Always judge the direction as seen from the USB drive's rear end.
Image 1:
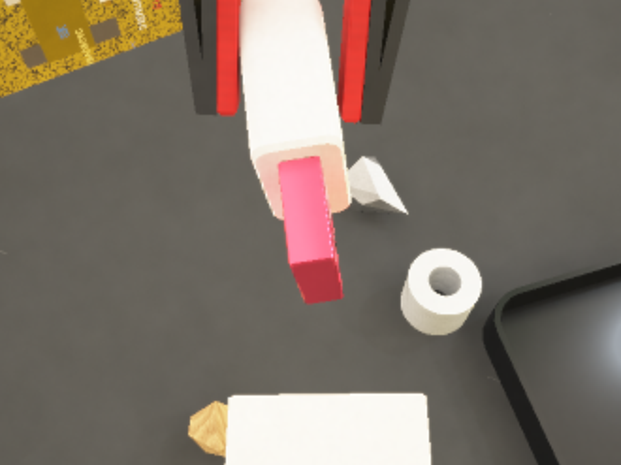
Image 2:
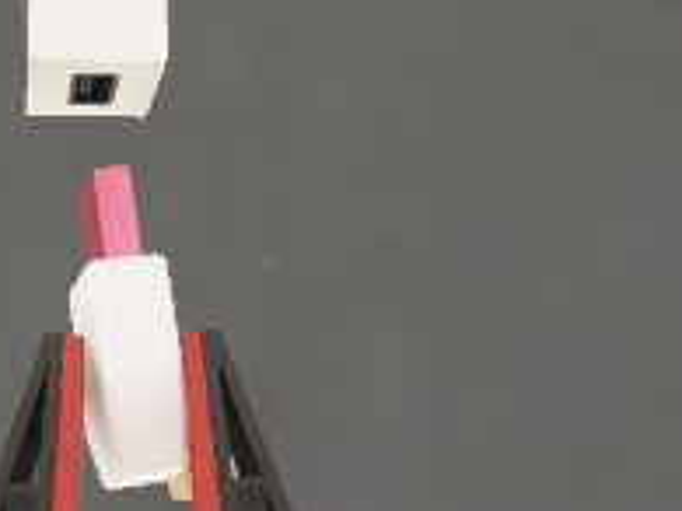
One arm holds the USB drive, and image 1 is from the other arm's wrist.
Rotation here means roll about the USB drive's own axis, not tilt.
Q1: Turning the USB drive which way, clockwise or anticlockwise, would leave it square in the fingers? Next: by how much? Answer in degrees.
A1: 11 deg anticlockwise
